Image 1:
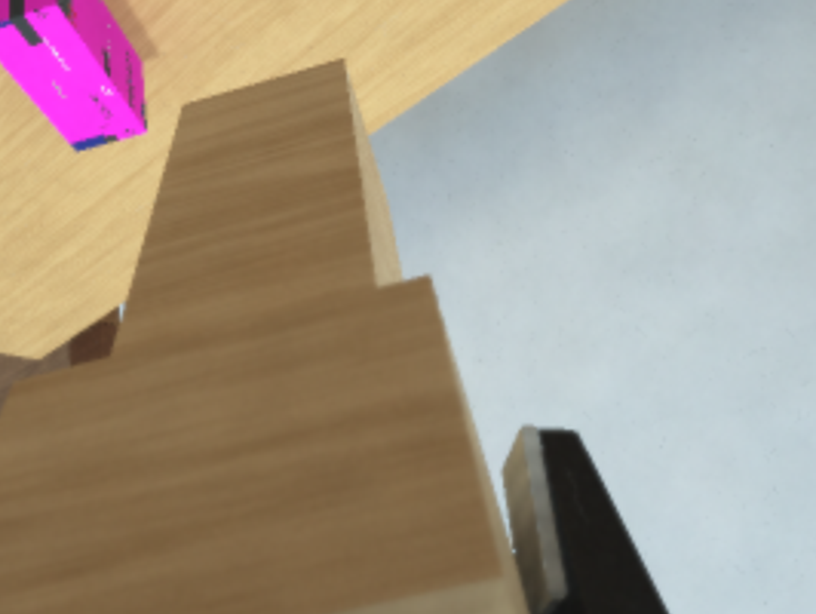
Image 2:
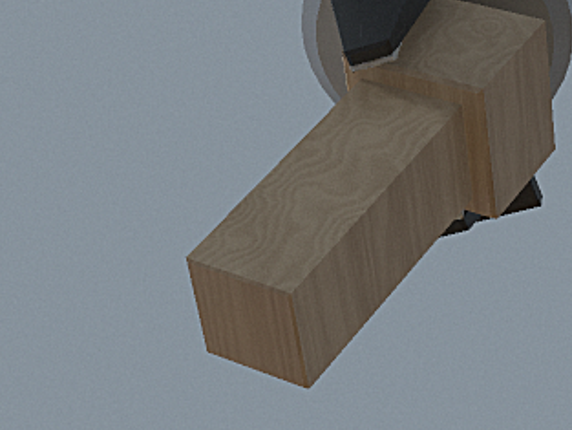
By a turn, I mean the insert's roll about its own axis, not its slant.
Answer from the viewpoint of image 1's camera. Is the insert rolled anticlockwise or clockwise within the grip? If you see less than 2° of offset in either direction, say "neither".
anticlockwise
